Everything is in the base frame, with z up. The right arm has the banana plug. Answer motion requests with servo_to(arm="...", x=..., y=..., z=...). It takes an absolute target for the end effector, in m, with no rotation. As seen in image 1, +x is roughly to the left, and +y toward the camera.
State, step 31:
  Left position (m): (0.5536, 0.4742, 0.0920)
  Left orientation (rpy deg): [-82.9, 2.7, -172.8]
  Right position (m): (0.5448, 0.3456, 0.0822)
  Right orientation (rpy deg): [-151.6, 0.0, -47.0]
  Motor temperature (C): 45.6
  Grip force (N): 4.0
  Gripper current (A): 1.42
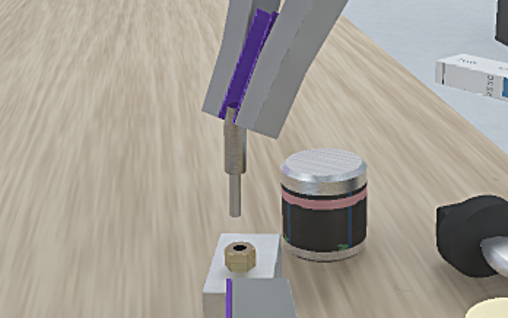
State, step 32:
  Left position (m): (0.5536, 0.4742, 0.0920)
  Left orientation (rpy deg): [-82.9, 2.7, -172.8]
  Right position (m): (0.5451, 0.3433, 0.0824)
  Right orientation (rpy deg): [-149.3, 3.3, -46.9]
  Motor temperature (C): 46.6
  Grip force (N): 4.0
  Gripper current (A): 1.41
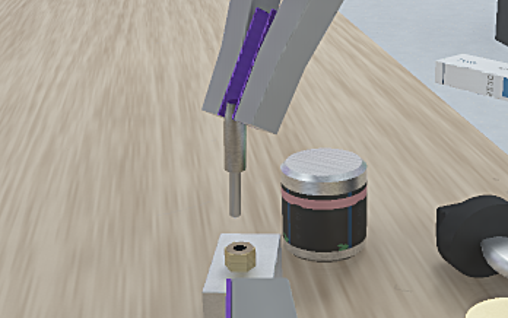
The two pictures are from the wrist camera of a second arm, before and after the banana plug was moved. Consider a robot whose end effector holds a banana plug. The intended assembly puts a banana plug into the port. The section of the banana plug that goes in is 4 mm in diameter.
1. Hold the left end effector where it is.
servo_to(arm="left", x=0.5536, y=0.4742, z=0.0920)
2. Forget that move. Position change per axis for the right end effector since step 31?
(0.0003, -0.0023, 0.0002)
